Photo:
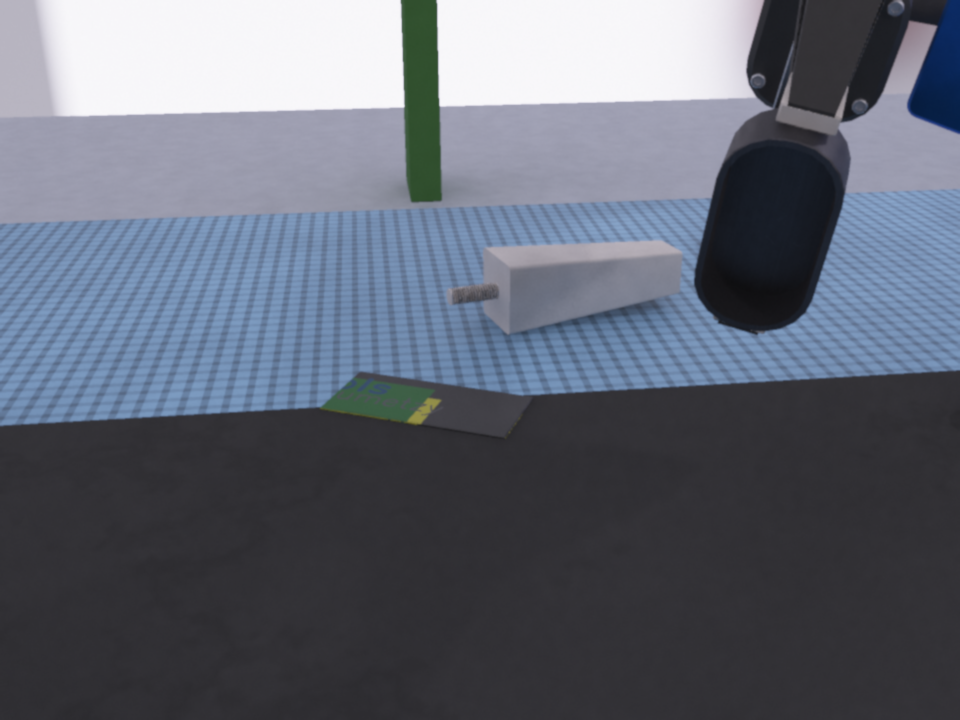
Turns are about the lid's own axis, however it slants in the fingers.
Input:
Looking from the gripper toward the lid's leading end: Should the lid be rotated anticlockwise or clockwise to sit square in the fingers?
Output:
anticlockwise
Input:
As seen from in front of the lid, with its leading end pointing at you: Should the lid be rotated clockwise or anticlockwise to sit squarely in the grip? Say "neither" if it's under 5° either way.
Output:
neither
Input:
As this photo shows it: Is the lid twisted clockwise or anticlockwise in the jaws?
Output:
anticlockwise
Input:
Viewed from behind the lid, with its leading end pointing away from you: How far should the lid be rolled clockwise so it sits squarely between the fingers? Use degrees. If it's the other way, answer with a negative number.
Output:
-3
